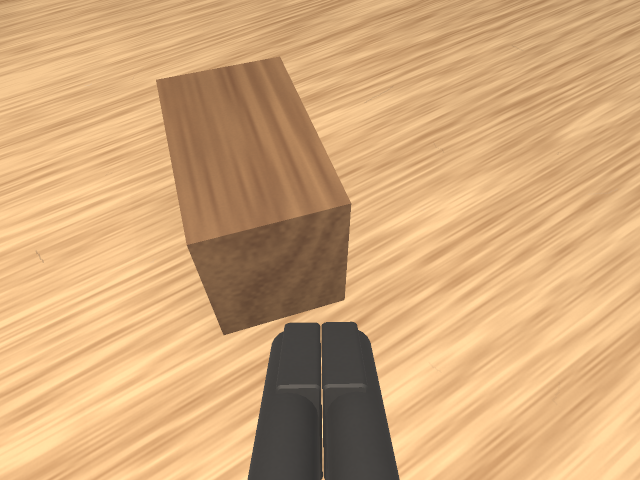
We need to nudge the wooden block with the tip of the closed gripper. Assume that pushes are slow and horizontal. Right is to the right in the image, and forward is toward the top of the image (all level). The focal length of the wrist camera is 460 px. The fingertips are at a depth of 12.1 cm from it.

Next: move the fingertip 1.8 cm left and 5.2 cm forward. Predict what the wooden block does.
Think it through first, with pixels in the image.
The push goes from (321, 363) to (267, 211).
In the image, it goes mostly up.
The center of mass is at (252, 192). Projected to the push's height, it's at (243, 146).
The push's line passes through the center of mass.
Pushing up, through the center of mass, slides it with almost no turn.
Answer: It slides along with almost no turn.
